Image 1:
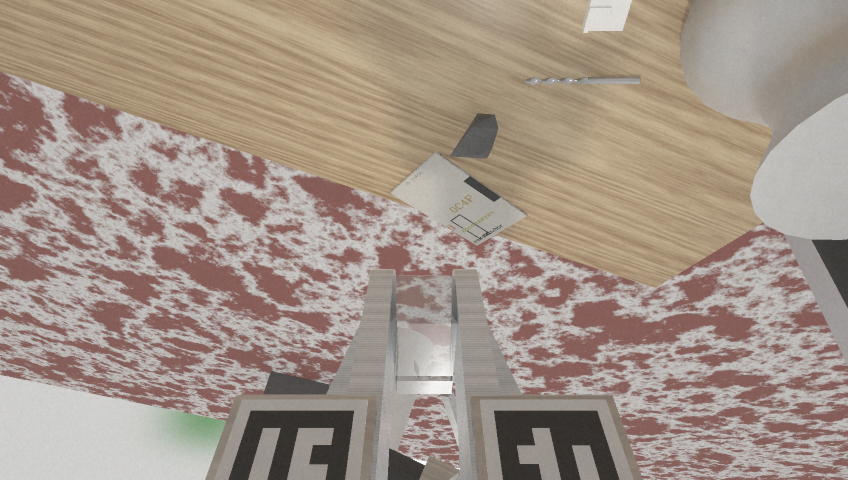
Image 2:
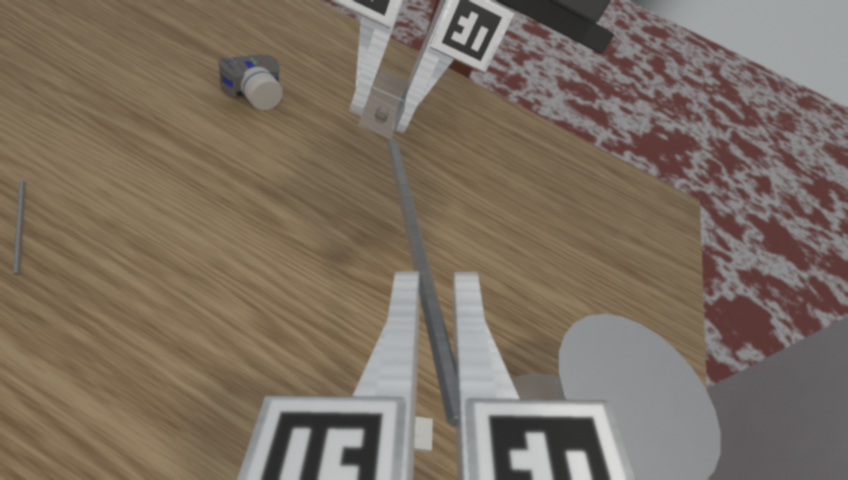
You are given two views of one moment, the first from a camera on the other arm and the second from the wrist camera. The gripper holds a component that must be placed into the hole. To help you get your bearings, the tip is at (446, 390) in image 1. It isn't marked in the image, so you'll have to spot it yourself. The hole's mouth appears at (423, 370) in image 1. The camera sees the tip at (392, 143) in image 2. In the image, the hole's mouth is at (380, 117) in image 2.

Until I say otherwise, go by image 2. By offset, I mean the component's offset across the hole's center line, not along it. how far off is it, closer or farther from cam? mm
farther, 1.9 mm
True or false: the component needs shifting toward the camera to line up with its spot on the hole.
True
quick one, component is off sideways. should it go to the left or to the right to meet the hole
to the left
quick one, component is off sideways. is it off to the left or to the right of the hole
to the right
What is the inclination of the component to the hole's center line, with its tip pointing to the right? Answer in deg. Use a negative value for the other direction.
-12
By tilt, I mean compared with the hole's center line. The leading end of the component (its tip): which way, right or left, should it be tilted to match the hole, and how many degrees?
Right, 12°
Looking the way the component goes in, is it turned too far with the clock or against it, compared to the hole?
Against it
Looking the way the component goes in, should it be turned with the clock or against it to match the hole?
With it
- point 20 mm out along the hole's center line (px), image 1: (423, 415)
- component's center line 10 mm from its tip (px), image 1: (453, 412)
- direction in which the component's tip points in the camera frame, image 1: [-0.20, -0.74, -0.65]
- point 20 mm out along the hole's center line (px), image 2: (372, 151)
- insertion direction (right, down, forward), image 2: [0.03, -0.63, 0.77]
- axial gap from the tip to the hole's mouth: 10.0 mm
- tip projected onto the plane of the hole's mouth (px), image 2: (395, 127)
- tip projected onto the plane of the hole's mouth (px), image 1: (447, 365)
